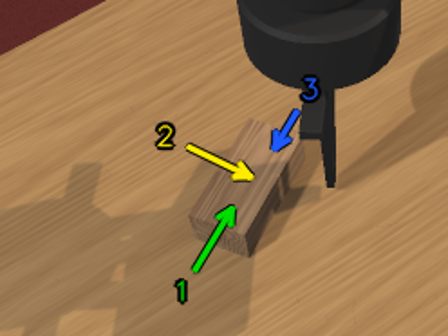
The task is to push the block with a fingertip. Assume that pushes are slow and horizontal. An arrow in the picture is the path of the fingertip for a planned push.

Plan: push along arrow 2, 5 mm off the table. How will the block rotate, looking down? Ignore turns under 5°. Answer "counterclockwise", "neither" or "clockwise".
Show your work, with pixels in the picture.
The push goes from (188, 147) to (250, 176).
In the picture, it goes mostly right.
The center of mass is at (249, 186). Projected to the push's height, it's at (250, 193).
The push's line passes above the center of mass.
Pushing right, above the center of mass, turns it clockwise.
Answer: clockwise
